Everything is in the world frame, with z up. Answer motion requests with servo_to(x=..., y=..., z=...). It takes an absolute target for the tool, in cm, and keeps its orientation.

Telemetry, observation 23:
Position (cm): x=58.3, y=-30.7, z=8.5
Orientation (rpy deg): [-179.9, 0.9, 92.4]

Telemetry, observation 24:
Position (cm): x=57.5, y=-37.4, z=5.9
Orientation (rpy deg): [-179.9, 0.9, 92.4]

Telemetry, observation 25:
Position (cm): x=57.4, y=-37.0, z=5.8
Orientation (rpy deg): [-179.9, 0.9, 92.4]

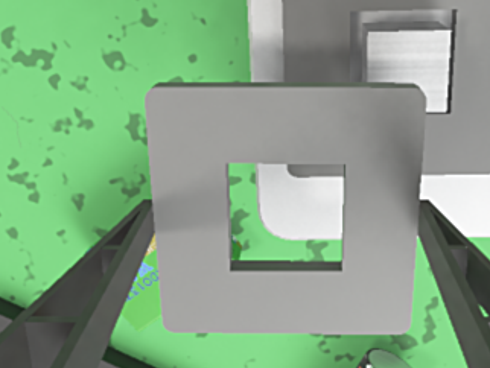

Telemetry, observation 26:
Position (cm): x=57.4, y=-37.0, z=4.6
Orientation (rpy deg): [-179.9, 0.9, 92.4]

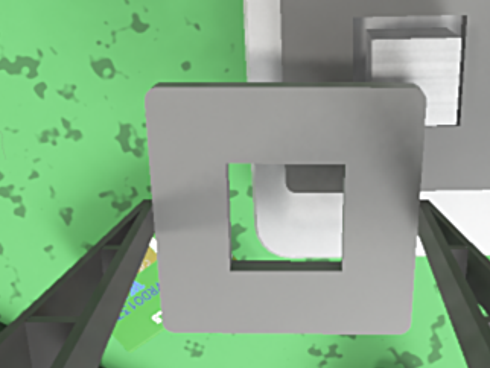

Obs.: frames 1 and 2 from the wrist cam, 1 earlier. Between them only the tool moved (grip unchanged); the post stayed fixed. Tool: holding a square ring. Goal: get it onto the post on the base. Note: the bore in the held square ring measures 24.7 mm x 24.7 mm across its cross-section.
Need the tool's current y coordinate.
-37.0 cm
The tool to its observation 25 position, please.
servo_to(x=57.4, y=-37.0, z=5.8)
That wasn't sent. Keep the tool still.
servo_to(x=57.4, y=-37.0, z=4.6)
